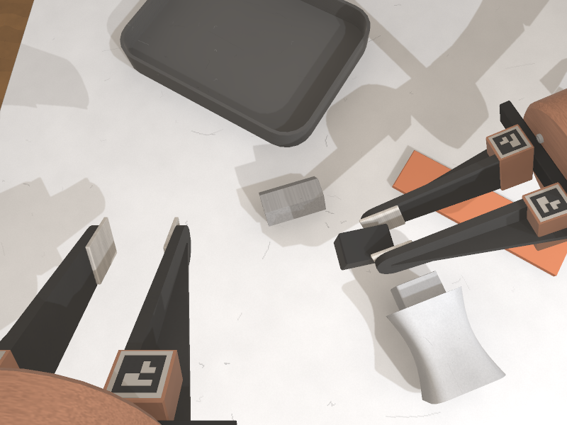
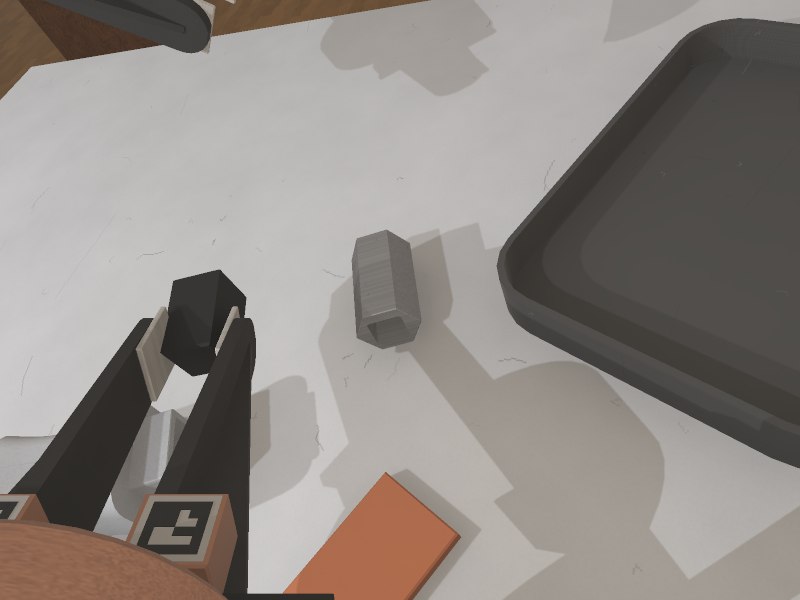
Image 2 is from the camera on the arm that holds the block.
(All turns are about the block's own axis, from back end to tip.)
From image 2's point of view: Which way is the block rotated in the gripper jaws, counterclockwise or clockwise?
counterclockwise

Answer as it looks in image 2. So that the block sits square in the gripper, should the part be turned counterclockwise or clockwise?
clockwise
